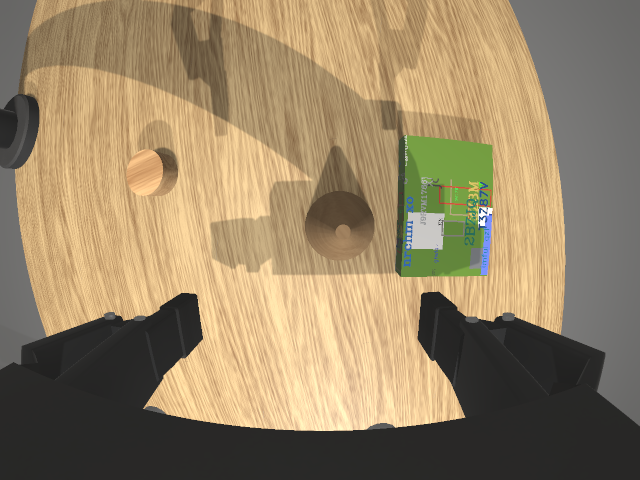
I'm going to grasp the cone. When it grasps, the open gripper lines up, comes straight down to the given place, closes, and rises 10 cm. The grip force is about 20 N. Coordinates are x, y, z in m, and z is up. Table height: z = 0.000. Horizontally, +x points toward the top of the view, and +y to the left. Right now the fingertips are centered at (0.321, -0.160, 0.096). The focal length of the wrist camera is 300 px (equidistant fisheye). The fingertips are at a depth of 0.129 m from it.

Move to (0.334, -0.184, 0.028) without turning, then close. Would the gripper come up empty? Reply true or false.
true

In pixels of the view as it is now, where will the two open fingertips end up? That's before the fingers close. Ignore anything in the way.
(274, 263) and (425, 261)

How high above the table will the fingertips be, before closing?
0.028 m
